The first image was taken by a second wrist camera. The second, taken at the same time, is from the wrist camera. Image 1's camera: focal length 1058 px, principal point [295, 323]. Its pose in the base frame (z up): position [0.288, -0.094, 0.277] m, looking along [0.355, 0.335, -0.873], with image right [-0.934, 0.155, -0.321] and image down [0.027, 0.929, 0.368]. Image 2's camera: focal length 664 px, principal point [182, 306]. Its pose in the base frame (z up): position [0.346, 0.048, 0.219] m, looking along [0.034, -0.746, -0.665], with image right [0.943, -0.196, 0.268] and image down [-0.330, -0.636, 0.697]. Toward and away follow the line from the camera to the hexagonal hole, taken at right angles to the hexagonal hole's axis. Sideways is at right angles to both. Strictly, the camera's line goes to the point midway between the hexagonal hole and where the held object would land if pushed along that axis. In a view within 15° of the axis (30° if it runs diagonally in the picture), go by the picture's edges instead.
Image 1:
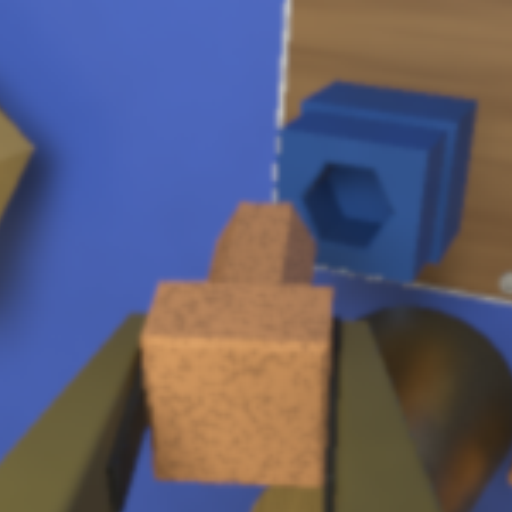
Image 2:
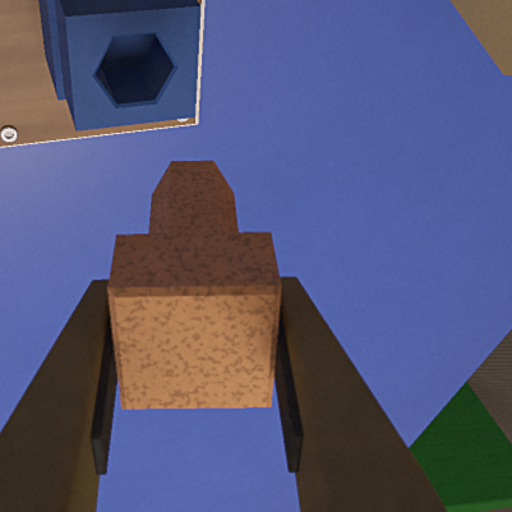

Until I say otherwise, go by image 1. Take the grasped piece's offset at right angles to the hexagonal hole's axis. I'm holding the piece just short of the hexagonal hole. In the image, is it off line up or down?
up
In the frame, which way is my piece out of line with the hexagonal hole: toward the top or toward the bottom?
top
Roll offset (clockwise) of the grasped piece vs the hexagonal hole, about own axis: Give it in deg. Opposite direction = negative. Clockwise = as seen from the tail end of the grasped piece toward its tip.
-2
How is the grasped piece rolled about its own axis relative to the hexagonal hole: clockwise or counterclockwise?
Counterclockwise
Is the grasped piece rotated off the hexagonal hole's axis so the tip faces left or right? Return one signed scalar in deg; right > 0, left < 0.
-15
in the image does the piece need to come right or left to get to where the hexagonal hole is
right
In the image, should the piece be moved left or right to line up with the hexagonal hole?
Right
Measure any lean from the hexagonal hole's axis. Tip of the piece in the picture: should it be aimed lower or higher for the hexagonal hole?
lower
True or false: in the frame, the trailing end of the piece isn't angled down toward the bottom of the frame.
False
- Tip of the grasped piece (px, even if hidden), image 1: [266, 239]
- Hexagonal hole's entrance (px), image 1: [345, 207]
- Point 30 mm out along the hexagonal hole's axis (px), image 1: [302, 248]
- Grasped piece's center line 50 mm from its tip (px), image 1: [239, 403]
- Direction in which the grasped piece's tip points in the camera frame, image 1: [0.06, -0.53, 0.84]
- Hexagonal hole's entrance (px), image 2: [135, 71]
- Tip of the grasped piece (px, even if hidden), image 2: [192, 191]
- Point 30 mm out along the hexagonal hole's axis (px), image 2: [165, 132]
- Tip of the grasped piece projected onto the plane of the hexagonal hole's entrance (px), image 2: [145, 92]
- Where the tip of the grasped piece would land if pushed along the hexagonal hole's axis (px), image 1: [337, 178]
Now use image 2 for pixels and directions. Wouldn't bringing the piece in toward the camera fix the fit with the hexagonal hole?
Yes
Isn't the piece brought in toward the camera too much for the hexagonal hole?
No
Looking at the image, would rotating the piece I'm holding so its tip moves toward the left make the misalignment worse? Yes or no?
No
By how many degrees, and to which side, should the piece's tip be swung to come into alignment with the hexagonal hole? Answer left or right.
11 degrees, left
